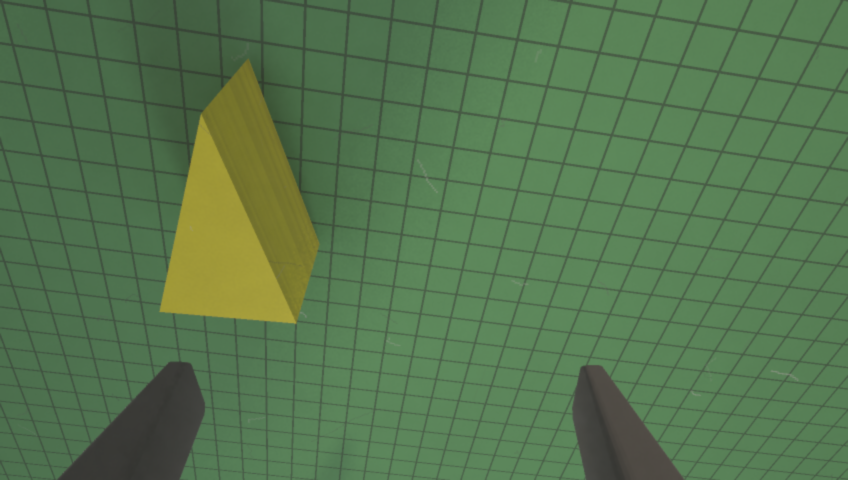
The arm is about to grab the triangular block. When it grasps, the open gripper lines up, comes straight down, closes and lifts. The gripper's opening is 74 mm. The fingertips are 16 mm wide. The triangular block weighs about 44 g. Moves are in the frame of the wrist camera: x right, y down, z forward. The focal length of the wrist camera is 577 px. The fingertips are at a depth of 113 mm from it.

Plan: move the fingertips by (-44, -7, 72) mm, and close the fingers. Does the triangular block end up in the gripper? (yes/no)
no

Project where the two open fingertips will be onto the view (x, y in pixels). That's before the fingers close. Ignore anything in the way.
(147, 306) and (377, 308)

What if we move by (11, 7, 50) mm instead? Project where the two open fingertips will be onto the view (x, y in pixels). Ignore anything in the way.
(306, 366) and (568, 368)

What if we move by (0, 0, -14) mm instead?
(168, 404) and (596, 408)
